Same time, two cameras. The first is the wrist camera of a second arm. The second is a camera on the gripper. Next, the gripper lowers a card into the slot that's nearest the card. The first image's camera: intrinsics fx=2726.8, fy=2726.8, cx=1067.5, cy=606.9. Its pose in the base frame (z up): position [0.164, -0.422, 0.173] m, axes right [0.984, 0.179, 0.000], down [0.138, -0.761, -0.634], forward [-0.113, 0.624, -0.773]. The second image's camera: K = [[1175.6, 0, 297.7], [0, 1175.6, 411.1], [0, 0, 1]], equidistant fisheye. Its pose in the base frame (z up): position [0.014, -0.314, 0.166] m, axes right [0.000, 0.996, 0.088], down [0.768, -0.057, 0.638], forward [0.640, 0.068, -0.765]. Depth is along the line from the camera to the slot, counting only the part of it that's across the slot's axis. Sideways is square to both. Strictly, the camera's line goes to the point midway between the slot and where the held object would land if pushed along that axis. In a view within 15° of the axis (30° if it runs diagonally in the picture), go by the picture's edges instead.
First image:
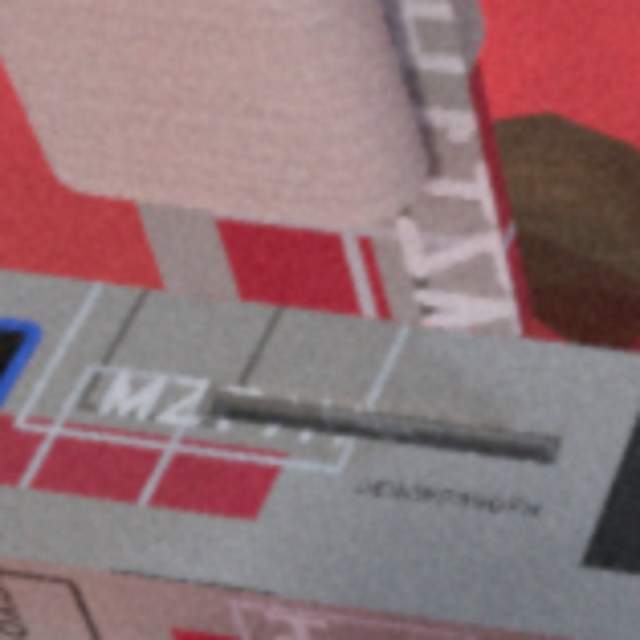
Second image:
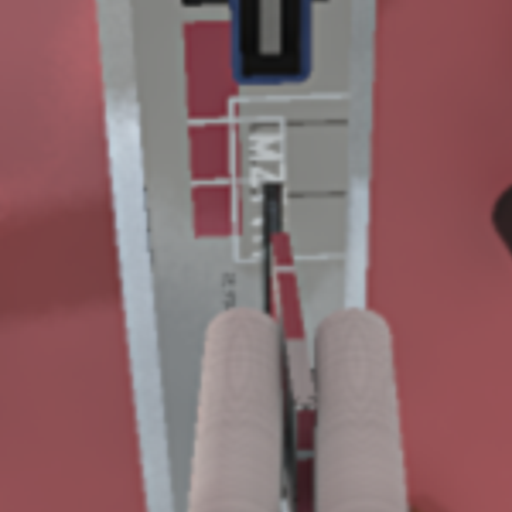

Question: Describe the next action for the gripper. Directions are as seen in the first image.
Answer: It's lined up and straight, so push it straight in.
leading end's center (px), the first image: (349, 304)
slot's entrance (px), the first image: (382, 420)
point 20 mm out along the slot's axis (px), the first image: (319, 199)
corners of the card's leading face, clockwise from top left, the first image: (179, 270), (533, 316), (523, 339), (167, 292)
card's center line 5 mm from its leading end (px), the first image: (333, 247)
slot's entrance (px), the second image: (274, 268)
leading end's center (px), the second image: (280, 316)
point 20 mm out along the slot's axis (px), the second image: (286, 361)
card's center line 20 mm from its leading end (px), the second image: (295, 422)
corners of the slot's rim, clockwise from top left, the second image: (262, 185), (283, 185), (284, 343), (265, 344)
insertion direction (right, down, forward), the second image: [-0.09, -0.64, 0.77]
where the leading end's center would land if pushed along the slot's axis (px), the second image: (274, 268)
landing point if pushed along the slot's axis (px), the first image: (382, 420)
